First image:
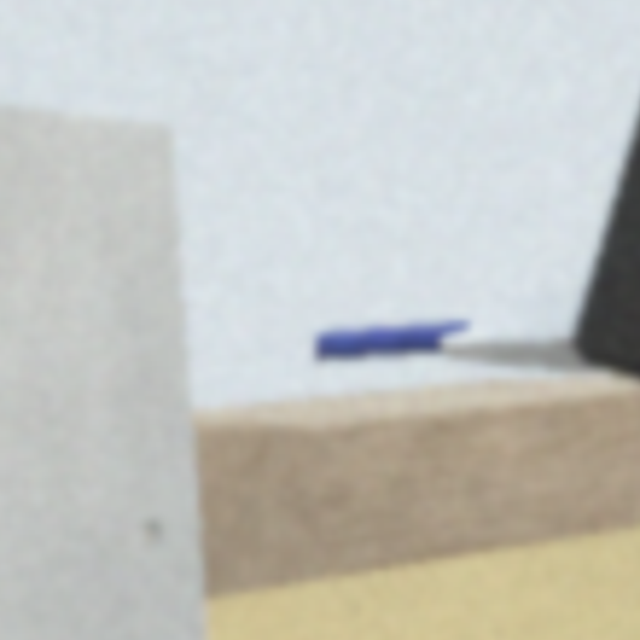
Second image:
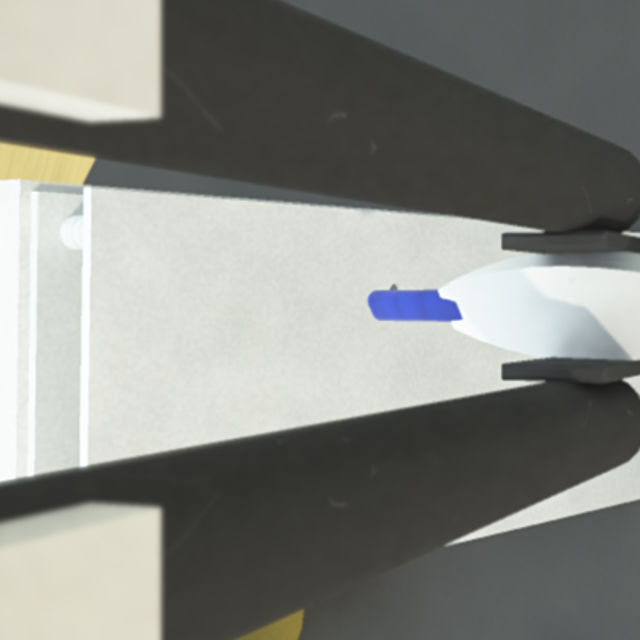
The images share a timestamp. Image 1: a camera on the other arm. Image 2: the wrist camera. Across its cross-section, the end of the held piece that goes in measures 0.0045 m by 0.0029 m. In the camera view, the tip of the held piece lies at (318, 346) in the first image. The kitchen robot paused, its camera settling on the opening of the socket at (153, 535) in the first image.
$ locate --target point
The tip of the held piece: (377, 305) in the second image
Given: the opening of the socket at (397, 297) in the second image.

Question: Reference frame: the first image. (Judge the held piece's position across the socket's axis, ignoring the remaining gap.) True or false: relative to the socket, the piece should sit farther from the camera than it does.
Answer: True

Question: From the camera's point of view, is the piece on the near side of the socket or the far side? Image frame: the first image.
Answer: The near side.

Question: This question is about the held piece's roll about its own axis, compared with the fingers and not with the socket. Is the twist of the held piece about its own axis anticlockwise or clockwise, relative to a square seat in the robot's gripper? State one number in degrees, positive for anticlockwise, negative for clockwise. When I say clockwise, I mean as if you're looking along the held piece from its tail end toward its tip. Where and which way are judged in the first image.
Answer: +28

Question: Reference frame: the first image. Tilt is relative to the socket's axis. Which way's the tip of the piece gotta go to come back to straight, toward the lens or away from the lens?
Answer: Away

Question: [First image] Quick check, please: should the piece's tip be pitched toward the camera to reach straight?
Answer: No

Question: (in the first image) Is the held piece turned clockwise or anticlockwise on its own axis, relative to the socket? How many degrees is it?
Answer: anticlockwise, 28 degrees
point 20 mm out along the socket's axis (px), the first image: (310, 530)
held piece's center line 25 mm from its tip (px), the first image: (528, 331)
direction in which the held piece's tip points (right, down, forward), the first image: [-0.96, 0.07, 0.27]
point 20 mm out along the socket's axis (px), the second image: (479, 301)
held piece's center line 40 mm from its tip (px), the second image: (591, 306)
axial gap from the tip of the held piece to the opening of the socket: 22.6 mm
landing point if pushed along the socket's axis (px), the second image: (283, 300)
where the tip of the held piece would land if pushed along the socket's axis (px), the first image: (140, 356)
